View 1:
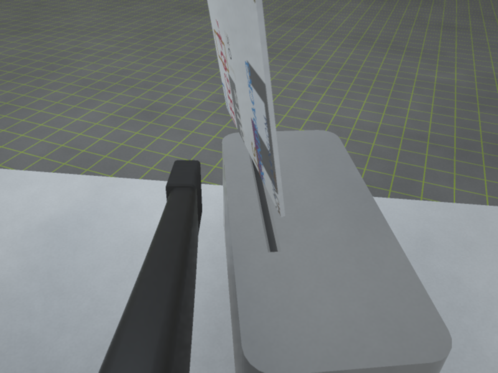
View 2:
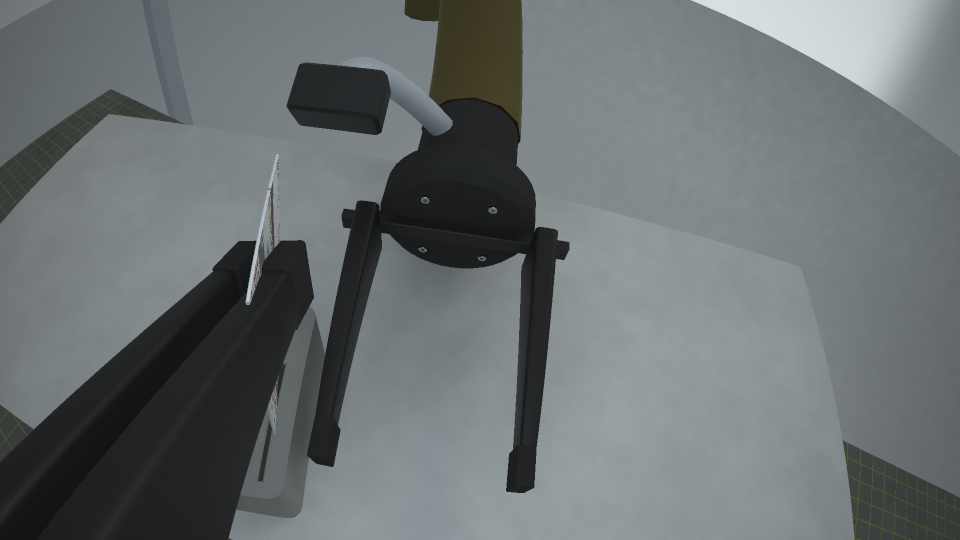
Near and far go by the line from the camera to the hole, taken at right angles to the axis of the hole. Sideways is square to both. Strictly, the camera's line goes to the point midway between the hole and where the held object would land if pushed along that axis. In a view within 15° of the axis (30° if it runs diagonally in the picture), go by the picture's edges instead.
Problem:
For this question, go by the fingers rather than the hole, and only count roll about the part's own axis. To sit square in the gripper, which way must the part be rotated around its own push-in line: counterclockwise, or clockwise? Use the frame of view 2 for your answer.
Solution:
It must be rotated clockwise, by 8 degrees.
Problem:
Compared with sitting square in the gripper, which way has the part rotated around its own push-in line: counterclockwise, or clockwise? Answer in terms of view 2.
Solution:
It has rotated counterclockwise, by 8 degrees.
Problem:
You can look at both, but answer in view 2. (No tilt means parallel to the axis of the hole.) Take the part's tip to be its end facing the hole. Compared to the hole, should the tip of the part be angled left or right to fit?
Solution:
Right.
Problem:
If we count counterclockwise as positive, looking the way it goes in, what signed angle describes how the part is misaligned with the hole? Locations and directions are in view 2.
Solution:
8°
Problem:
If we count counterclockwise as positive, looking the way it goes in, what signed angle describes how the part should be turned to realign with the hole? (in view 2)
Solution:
-8°
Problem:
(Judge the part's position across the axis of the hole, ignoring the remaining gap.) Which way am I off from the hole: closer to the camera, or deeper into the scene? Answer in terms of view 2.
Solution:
Deeper into the scene.
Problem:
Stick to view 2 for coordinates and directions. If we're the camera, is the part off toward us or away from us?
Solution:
away from us
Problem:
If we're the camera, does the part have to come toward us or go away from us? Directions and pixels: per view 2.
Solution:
toward us
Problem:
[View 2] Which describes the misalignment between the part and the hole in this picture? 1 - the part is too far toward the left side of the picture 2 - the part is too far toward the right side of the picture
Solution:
2
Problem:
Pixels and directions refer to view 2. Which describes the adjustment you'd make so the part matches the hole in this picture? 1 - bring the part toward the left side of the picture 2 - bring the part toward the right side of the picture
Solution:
1
